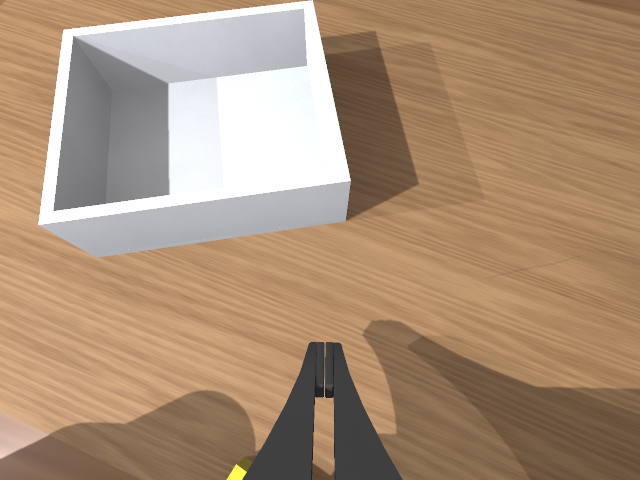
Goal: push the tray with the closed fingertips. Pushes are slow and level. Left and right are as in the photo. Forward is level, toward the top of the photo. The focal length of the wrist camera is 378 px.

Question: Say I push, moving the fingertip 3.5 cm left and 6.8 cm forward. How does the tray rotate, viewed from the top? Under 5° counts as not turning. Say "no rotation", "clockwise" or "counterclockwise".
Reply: no rotation

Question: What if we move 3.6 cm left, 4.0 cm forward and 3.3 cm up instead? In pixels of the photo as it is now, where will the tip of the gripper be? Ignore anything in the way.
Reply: (178, 165)

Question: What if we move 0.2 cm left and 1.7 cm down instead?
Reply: (318, 352)
